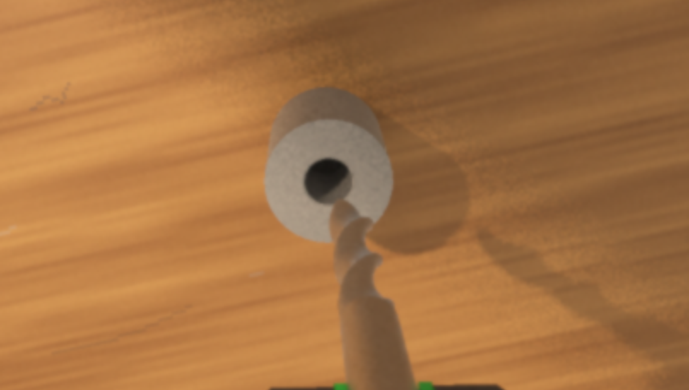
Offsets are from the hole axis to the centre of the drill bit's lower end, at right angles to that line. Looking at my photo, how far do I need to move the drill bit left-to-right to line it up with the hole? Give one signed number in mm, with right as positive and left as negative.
-3 mm
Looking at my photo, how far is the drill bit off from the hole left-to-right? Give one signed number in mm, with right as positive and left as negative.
+3 mm
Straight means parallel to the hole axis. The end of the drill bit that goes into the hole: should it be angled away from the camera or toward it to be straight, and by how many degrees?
Toward the camera, 3°
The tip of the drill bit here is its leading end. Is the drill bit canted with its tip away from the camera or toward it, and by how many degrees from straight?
Tip away from the camera, 3°
